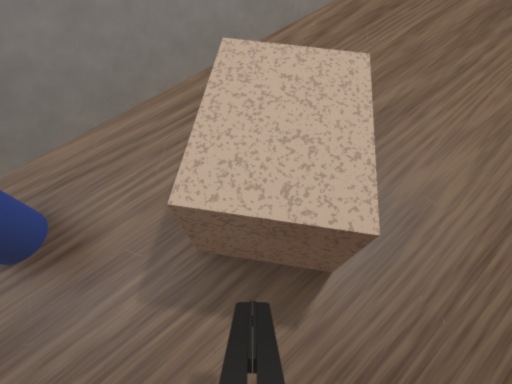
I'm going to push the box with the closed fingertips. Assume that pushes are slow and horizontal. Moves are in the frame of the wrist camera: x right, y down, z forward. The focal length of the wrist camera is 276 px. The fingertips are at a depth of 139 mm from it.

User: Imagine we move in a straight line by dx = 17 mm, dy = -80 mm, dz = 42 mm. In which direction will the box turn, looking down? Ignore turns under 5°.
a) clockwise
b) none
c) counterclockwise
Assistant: b

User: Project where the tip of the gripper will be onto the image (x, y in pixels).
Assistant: [279, 159]

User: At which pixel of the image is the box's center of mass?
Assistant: [279, 157]

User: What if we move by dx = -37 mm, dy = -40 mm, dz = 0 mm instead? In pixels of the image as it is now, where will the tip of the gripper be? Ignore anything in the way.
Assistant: [178, 228]

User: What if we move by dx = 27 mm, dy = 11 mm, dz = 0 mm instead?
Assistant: [306, 329]

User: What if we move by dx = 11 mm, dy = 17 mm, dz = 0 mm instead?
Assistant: [275, 341]

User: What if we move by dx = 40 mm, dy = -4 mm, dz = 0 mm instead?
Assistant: [332, 299]
